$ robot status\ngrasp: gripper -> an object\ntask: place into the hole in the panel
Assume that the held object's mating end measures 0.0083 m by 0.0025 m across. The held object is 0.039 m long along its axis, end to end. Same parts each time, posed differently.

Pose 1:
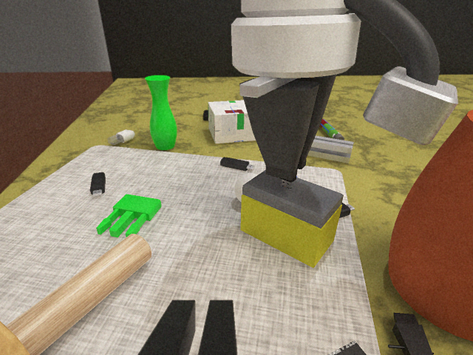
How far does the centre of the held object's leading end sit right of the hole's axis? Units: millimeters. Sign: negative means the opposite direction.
0
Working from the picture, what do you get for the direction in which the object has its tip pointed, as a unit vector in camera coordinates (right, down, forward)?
[-0.01, 0.86, 0.51]

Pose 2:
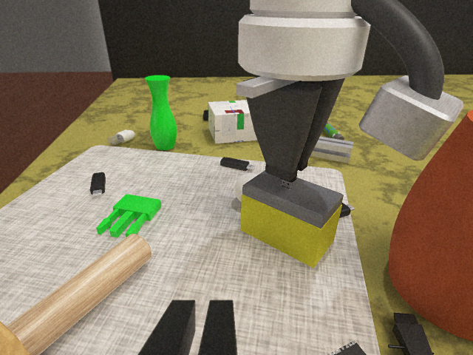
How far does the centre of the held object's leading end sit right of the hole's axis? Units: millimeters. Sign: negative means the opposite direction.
0
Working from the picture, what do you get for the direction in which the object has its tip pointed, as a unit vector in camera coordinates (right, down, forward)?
[-0.01, 0.86, 0.51]

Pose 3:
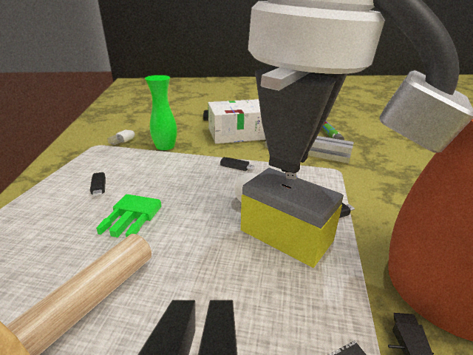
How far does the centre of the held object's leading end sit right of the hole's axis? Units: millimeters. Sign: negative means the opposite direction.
3
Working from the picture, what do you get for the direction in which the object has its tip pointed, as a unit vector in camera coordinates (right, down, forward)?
[0.13, 0.89, 0.43]

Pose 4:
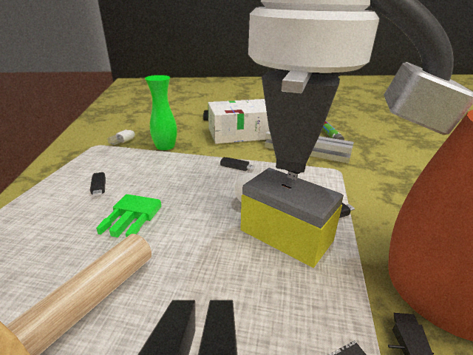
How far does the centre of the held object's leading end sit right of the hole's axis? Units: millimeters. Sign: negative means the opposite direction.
4
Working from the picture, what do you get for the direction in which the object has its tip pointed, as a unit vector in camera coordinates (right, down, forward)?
[-0.04, 0.88, 0.47]

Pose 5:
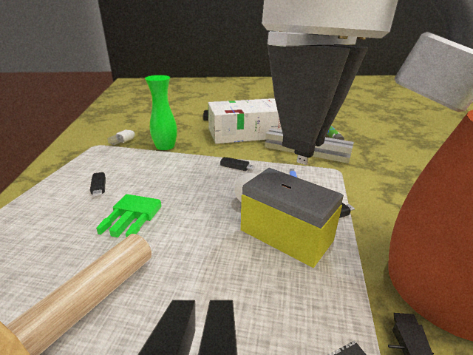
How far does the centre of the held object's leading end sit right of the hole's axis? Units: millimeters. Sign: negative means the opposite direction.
9
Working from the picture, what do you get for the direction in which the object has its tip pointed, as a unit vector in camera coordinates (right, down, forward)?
[-0.06, 0.89, 0.45]

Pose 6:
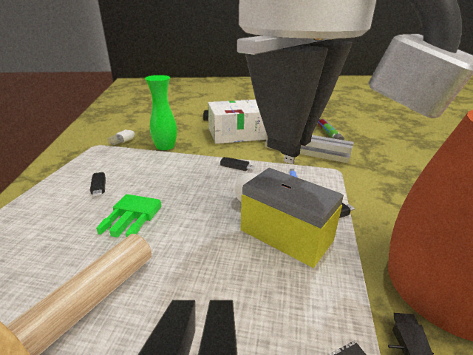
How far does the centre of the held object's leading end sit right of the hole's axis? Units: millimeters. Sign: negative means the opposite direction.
0
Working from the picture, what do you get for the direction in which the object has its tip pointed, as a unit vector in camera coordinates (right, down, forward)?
[-0.01, 0.86, 0.51]

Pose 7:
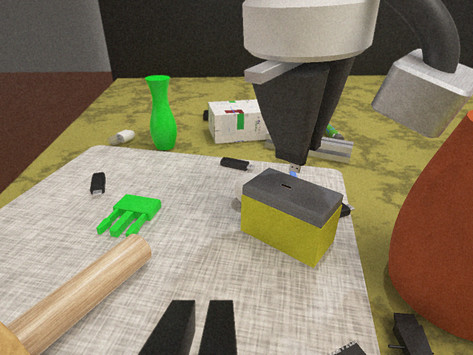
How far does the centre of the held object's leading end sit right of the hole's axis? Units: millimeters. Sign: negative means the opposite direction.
5
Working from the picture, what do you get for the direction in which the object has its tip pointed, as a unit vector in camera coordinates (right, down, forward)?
[-0.13, 0.91, 0.40]

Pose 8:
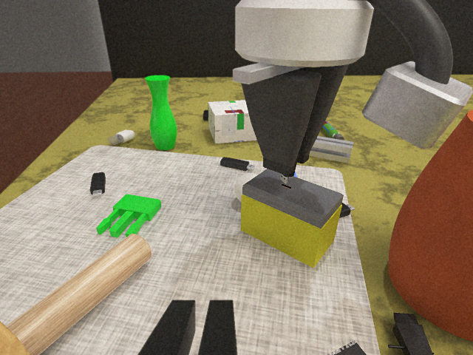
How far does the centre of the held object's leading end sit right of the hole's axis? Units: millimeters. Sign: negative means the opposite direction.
-2
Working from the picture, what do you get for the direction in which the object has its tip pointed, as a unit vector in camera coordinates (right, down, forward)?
[-0.10, 0.86, 0.49]
